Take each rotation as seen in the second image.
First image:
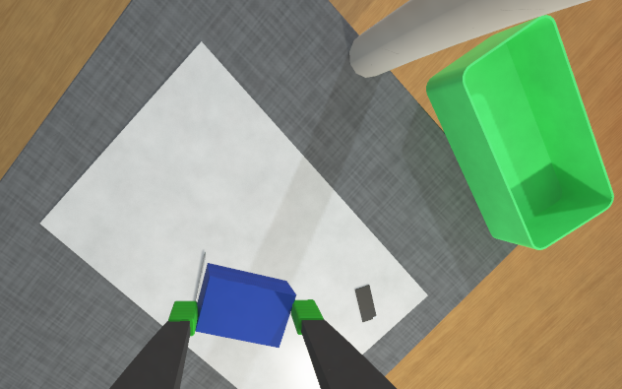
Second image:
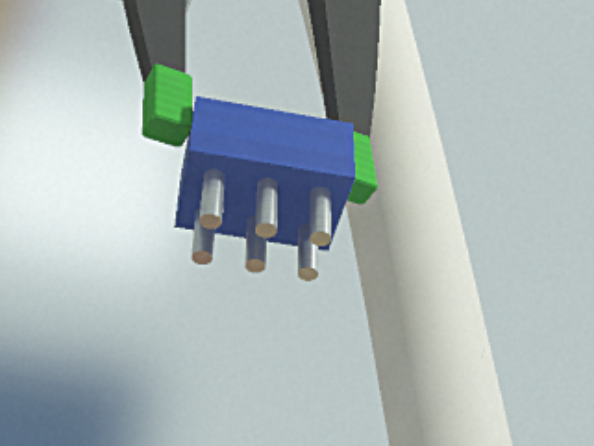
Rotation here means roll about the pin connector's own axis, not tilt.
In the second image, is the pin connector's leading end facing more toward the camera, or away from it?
toward

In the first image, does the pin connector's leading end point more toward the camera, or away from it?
away

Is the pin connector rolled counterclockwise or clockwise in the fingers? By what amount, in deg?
counterclockwise, 16 deg
